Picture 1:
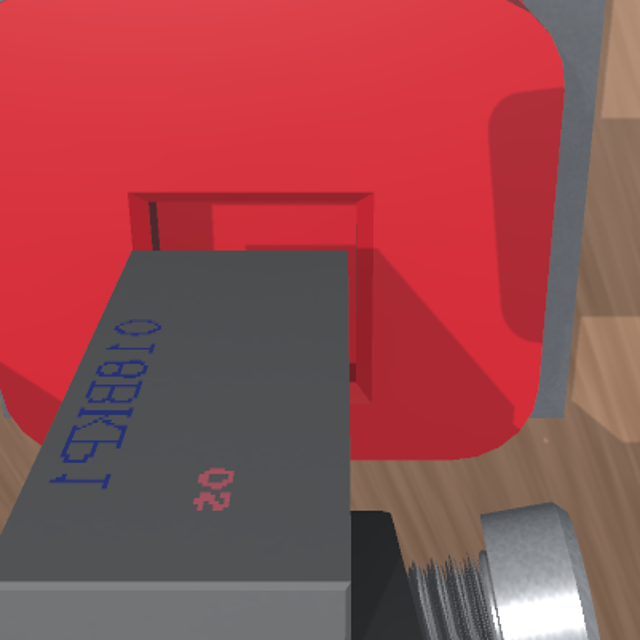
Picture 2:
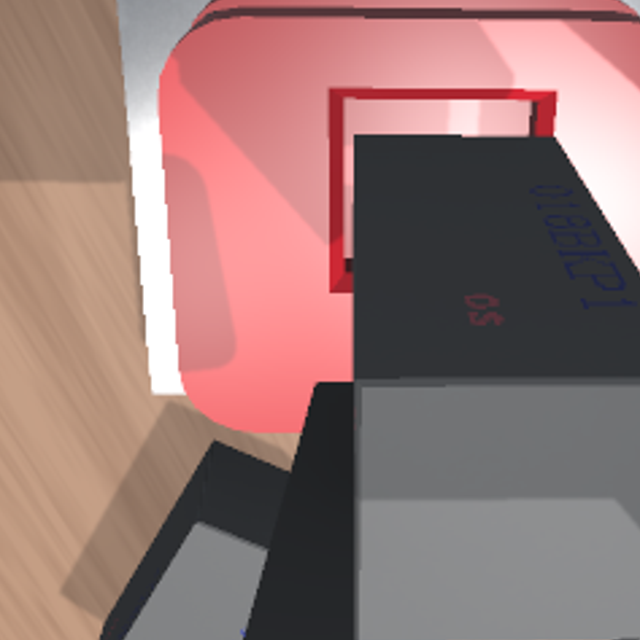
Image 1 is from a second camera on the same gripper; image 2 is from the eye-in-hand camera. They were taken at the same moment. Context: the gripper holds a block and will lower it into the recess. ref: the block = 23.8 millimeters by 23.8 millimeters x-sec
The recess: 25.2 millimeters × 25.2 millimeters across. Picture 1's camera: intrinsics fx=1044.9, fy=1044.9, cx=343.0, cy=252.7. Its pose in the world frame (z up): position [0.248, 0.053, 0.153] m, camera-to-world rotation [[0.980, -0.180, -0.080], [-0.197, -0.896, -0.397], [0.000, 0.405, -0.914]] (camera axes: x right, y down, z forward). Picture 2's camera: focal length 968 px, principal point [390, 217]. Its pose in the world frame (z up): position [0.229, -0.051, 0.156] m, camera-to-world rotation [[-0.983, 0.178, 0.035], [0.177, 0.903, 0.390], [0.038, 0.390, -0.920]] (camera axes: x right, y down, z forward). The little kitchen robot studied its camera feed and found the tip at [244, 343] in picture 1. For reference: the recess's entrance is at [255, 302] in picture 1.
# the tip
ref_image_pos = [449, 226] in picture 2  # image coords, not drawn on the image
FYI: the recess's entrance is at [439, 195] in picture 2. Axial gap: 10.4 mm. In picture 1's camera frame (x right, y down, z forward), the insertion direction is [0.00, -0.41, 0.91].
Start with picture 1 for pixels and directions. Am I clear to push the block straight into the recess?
Yes. It's lined up and straight, so push it straight in.
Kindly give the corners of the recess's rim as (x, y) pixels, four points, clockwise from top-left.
[145, 208], [357, 208], [356, 390], [160, 390]
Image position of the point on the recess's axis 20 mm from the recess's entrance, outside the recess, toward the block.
[240, 386]
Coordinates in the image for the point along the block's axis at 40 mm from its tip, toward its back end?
[201, 585]
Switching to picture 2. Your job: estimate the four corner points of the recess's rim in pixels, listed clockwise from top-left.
[344, 103], [541, 104], [526, 280], [344, 280]
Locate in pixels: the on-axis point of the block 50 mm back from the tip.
[512, 490]
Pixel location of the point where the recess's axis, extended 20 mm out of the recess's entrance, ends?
[454, 259]
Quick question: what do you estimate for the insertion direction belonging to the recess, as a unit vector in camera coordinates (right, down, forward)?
[-0.04, -0.39, 0.92]
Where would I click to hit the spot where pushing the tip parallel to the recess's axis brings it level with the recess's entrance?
[442, 194]
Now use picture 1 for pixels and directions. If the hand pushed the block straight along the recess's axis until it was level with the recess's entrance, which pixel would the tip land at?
[251, 303]
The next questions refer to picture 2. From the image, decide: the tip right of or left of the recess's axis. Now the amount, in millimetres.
right, 0.4 mm
